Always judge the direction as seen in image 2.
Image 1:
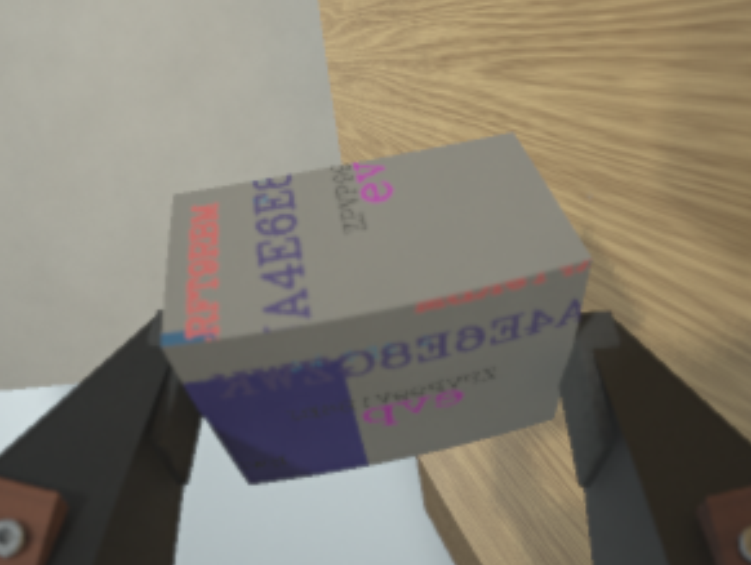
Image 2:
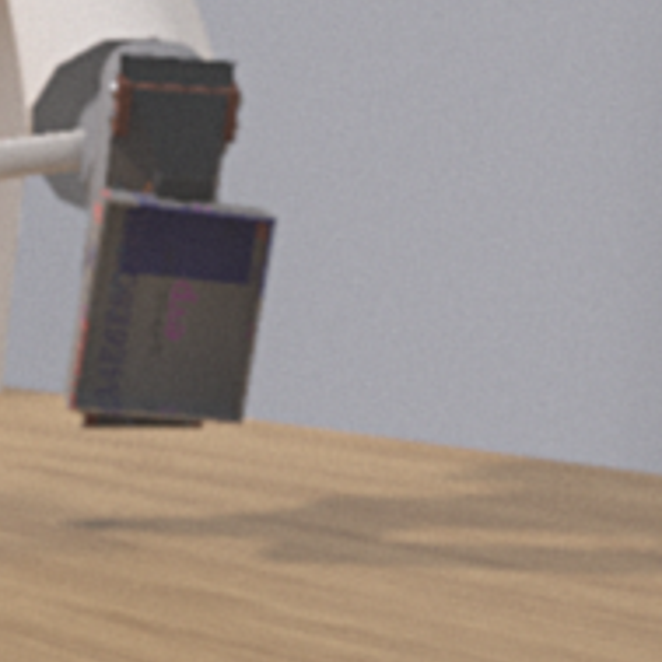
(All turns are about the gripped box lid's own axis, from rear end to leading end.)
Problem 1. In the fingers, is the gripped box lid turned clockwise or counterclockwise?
clockwise
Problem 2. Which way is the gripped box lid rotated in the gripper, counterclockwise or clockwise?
clockwise
